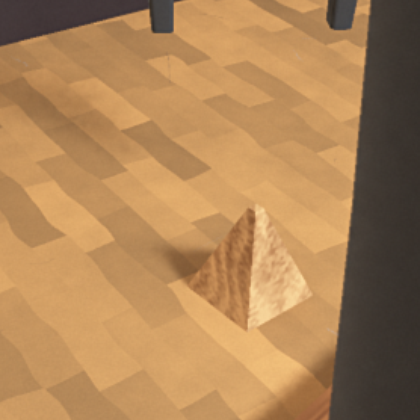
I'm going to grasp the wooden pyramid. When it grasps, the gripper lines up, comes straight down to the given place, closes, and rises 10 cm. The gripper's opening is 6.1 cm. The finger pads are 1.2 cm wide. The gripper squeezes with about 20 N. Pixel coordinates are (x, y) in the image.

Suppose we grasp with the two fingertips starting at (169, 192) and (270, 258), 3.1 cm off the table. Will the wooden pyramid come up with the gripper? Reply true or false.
true
